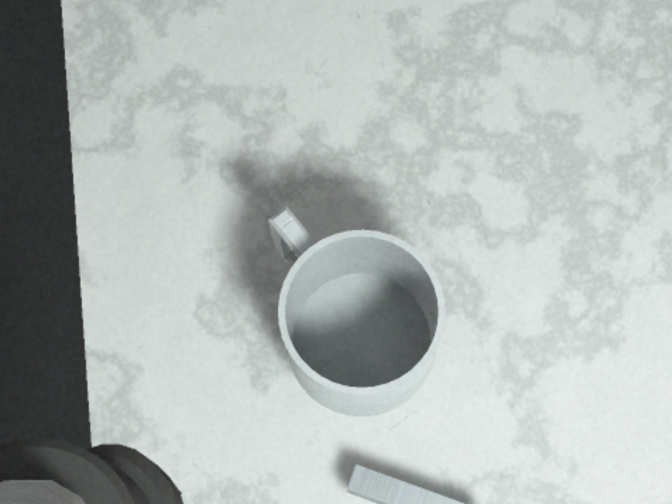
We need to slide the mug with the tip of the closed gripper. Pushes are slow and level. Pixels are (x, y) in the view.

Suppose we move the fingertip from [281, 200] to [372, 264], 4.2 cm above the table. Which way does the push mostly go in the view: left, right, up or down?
right

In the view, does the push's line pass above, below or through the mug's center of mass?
Above it

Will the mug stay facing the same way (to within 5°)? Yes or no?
No
